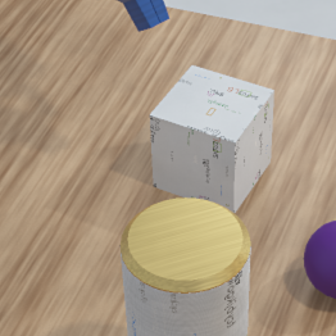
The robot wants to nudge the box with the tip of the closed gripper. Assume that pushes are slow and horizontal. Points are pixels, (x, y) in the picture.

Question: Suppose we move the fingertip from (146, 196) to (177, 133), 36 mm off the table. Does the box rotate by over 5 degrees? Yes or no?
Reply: Yes
